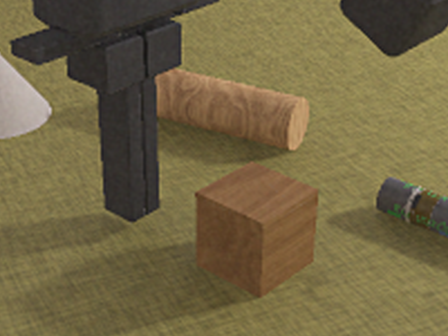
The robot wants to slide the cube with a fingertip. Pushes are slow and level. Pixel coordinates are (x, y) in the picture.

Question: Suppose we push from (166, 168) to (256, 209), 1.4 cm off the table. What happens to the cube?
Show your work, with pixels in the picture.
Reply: In the picture, it goes mostly right.
The center of mass is at (256, 227). Projected to the push's height, it's at (255, 234).
The push's line passes above the center of mass.
Pushing right, above the center of mass, turns it clockwise.
Answer: It slides, and turns clockwise by about 15° (seen from above).
